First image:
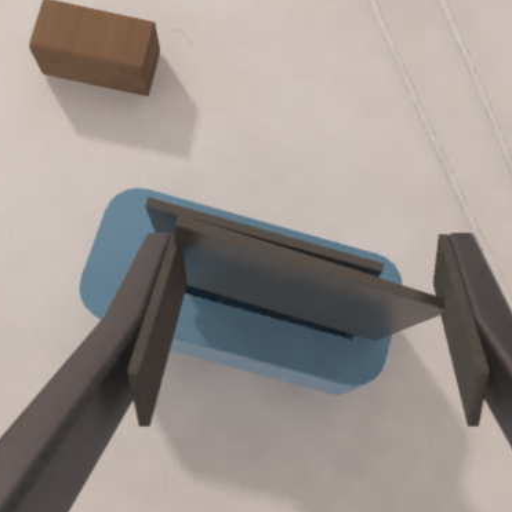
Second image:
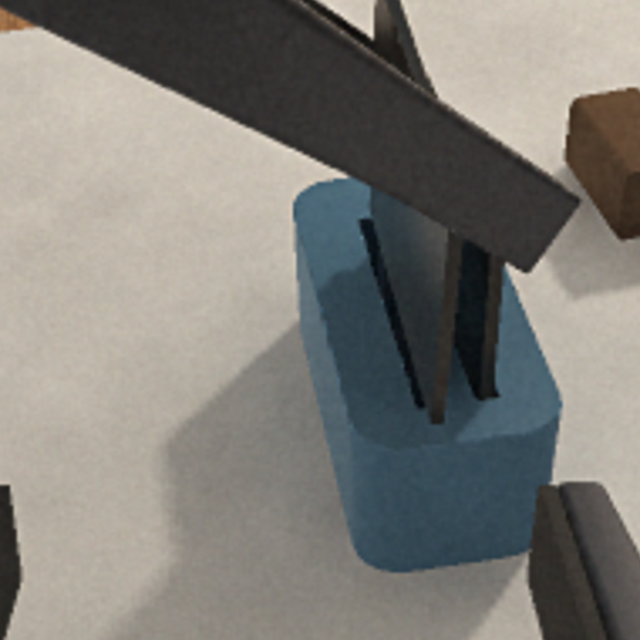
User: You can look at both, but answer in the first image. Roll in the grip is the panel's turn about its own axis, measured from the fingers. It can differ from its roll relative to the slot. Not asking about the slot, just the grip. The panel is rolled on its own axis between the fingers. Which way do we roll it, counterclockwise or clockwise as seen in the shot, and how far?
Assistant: Counterclockwise, 15°

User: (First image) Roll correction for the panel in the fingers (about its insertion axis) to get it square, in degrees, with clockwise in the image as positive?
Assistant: -15°

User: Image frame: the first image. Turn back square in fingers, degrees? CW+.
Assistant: -15°

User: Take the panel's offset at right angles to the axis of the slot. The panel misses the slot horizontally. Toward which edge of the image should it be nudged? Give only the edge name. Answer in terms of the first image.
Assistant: left

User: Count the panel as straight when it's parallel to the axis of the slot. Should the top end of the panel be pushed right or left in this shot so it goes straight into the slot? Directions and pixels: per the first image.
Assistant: Left.

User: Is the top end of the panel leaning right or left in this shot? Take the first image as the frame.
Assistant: Right.

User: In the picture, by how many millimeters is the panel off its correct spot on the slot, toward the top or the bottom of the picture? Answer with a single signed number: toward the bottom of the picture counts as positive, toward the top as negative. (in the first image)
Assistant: +1 mm
